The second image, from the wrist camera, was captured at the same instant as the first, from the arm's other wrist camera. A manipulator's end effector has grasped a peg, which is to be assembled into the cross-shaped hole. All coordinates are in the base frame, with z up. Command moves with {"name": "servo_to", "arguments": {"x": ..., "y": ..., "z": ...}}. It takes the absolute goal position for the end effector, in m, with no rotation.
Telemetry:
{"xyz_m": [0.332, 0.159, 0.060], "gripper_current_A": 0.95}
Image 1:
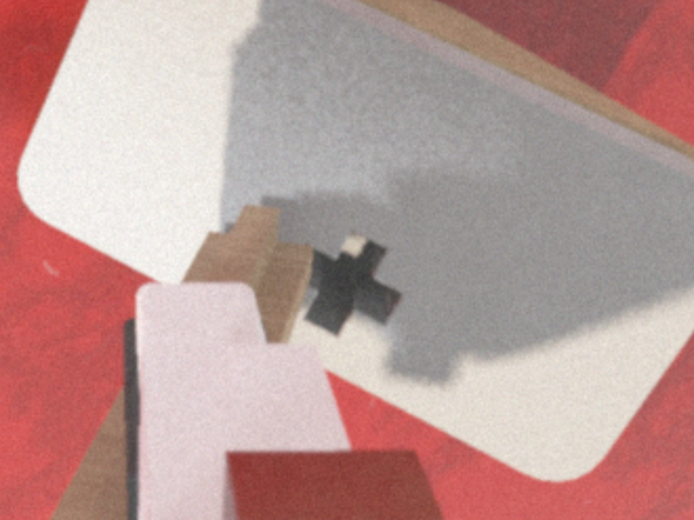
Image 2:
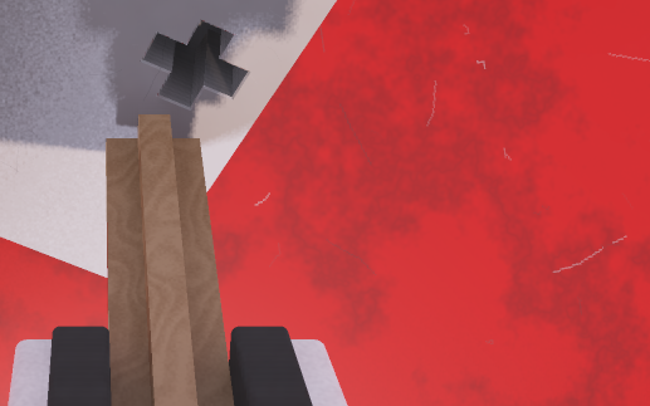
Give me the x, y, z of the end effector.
[0.332, 0.159, 0.060]
